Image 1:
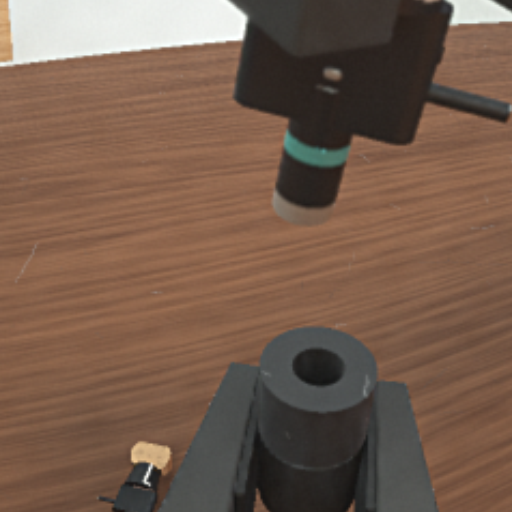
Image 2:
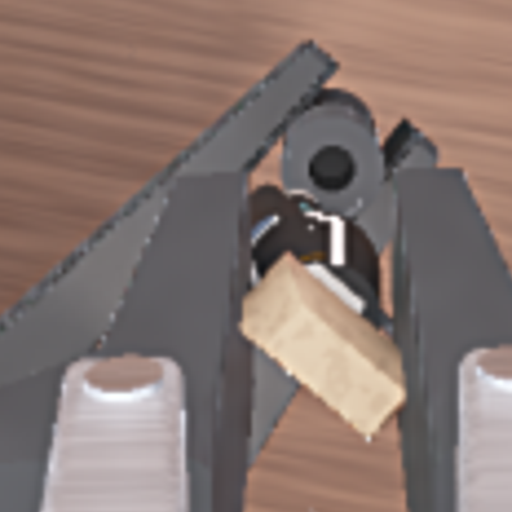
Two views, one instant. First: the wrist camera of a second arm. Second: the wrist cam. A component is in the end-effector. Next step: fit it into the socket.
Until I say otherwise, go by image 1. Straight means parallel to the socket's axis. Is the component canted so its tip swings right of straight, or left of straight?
Left

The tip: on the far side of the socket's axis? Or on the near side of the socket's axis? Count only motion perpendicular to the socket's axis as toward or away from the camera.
Near side
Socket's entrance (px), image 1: [318, 366]
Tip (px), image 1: [302, 208]
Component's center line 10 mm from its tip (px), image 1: [327, 99]
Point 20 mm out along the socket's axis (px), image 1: [336, 206]
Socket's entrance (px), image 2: [332, 169]
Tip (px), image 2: [296, 213]
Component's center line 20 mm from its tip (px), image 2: [313, 281]
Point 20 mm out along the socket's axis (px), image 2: [334, 207]
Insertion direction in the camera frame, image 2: [-0.02, -0.03, 1.00]
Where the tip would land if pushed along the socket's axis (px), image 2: [299, 171]
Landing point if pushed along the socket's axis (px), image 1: [289, 382]

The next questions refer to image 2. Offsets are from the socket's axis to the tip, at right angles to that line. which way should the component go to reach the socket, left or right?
right

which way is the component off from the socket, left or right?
left
